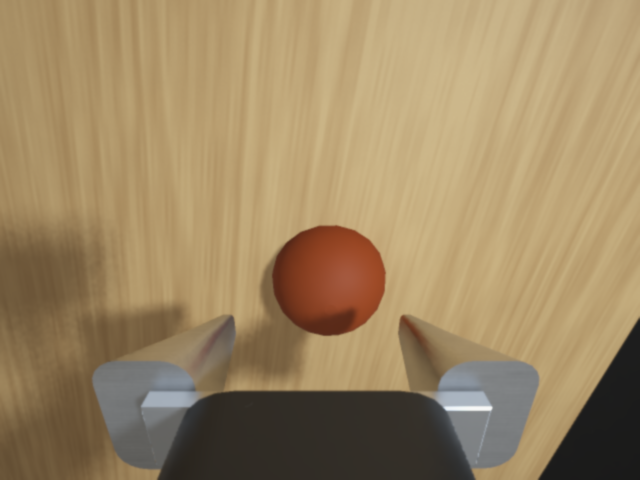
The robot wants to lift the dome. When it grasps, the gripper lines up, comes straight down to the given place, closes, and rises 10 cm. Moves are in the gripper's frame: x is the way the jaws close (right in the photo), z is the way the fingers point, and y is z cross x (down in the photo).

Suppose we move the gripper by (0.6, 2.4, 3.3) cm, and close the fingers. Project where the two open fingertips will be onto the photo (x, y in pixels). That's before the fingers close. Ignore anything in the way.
(264, 323) and (391, 323)

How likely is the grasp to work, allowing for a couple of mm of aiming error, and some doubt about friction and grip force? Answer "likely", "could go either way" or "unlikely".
unlikely
